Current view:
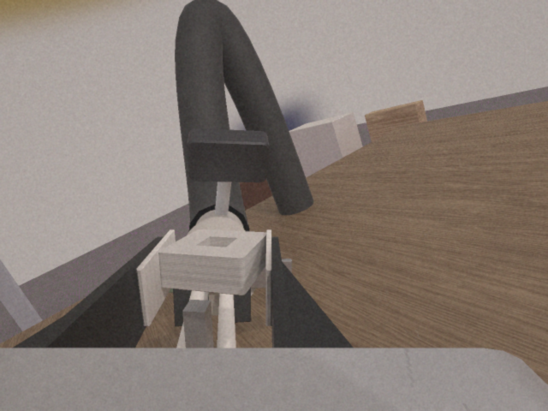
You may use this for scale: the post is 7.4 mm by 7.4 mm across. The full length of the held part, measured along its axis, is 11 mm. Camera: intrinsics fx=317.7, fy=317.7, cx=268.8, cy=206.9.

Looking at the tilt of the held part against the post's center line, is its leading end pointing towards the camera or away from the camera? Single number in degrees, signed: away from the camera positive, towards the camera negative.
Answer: -3

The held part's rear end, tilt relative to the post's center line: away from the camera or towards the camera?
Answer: Away

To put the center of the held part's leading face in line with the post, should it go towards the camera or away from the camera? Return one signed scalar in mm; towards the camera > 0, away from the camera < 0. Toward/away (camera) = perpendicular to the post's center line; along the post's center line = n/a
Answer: -5

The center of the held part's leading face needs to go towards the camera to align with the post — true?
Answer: No

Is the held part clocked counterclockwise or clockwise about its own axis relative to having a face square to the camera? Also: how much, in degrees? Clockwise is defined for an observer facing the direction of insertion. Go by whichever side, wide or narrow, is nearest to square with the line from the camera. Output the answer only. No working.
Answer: 25 degrees clockwise

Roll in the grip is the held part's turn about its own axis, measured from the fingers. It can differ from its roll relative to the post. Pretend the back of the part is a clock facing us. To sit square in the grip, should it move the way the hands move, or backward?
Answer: It should move backward, 15°.

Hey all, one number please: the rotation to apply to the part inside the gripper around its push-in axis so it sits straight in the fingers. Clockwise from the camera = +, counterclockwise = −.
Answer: -15°

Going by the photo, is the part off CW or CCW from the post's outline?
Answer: It's off 8° CW.

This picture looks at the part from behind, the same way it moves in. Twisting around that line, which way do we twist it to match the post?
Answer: Counterclockwise.

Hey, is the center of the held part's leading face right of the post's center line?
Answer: Yes

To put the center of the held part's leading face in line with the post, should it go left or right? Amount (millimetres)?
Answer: 8 mm left

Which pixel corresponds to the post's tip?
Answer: [197, 305]

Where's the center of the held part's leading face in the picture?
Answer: [219, 273]

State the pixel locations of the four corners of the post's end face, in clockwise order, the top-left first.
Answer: [190, 299], [210, 300], [204, 312], [182, 311]

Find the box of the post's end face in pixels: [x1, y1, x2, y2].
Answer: [182, 299, 210, 312]

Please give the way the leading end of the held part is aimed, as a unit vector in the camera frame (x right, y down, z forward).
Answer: [0.02, 0.98, 0.19]

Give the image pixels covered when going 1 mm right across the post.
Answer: 3.0

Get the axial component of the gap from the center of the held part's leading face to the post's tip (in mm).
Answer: 13

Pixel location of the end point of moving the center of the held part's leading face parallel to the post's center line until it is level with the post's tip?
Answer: [221, 311]

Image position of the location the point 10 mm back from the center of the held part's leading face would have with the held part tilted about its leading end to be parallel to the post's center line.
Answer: [217, 244]

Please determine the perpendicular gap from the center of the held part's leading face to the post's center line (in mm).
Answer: 9
